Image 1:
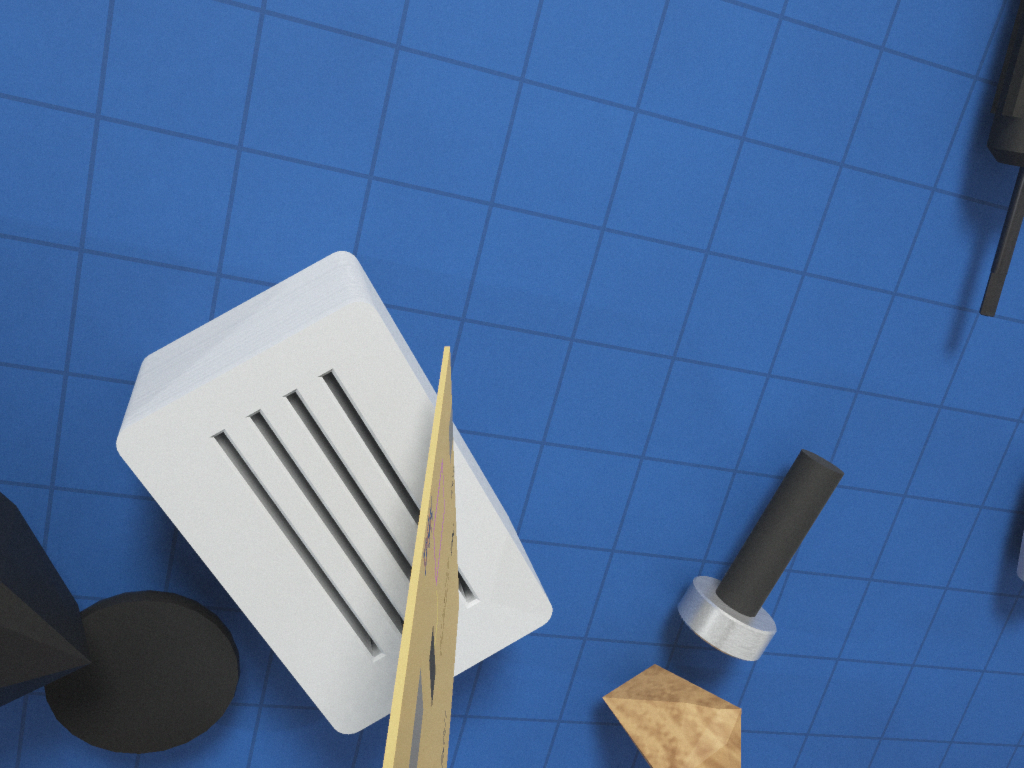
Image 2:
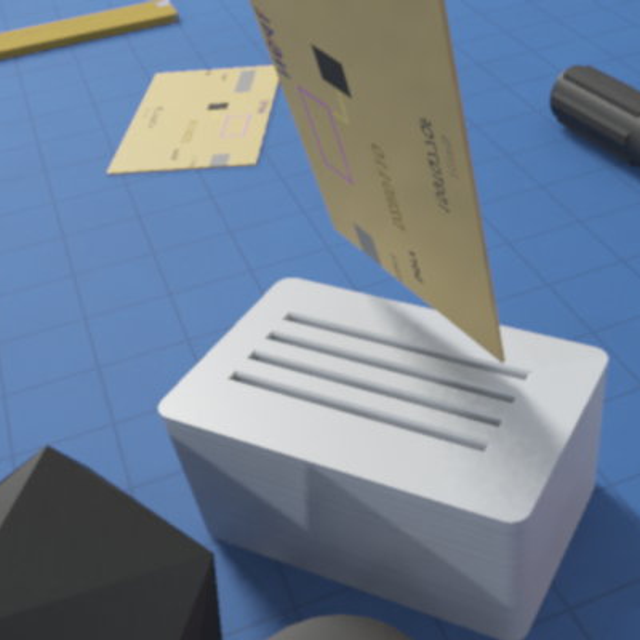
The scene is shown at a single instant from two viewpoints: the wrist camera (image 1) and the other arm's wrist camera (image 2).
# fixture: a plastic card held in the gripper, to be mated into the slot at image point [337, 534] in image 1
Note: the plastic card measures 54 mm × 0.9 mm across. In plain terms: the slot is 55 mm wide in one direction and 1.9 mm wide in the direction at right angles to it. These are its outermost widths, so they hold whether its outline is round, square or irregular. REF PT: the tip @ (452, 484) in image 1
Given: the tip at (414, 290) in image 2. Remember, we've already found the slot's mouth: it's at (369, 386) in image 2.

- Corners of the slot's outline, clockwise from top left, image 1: (251, 420), (261, 415), (412, 634), (404, 639)
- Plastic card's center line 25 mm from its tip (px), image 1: (443, 577)
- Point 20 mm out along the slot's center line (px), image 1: (346, 595)
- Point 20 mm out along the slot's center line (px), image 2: (356, 301)
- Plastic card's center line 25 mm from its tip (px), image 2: (388, 199)
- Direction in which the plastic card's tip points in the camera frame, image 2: [0.17, 0.47, 0.87]
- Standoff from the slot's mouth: 6.9 mm
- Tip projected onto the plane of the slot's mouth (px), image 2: (416, 318)
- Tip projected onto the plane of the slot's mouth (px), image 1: (445, 467)
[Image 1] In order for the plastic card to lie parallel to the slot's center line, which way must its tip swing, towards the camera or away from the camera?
Away
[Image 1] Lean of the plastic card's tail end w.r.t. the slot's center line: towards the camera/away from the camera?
Away
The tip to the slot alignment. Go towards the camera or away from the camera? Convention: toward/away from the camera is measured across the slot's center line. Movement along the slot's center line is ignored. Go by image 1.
Away
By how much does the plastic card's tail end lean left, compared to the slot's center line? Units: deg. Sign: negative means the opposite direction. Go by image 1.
+15
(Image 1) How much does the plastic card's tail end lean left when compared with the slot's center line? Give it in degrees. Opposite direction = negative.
+15
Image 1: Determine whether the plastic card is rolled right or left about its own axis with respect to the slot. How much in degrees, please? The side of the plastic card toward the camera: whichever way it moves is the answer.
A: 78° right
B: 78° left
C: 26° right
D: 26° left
C
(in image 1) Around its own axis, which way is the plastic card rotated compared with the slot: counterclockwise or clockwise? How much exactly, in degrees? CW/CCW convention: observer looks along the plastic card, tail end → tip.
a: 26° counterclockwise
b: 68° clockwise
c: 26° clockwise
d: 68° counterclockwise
c
